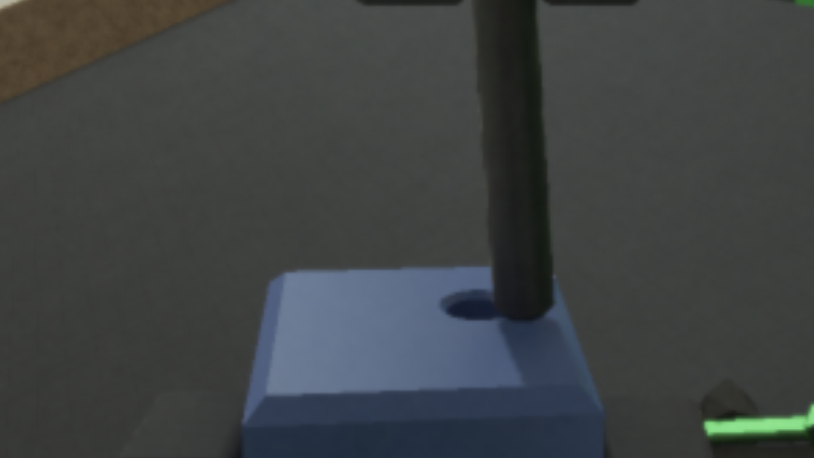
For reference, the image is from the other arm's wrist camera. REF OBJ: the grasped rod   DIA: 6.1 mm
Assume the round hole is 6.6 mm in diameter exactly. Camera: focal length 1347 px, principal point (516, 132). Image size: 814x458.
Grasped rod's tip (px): (524, 313)
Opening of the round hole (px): (478, 304)
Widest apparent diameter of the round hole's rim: 66 px
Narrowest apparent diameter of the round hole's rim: 25 px
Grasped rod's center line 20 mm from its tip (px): (512, 118)
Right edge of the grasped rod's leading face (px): (544, 312)
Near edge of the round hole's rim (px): (478, 317)
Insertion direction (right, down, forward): [-0.01, 0.97, 0.26]

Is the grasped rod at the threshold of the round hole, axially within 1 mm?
Yes
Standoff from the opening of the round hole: 0.3 mm
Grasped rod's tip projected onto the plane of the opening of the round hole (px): (524, 316)
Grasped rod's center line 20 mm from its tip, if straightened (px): (527, 116)

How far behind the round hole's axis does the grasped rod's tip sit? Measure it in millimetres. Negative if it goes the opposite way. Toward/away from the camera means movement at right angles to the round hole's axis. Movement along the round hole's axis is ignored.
-3.0

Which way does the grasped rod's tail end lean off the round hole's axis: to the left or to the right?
Left

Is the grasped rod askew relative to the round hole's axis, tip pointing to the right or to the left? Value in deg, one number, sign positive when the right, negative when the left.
4

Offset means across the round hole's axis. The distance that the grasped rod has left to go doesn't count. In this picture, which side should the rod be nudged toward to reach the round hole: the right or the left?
It should be nudged toward the left.

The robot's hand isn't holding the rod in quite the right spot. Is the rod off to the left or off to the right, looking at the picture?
It's off to the right.
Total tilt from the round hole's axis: 5 degrees
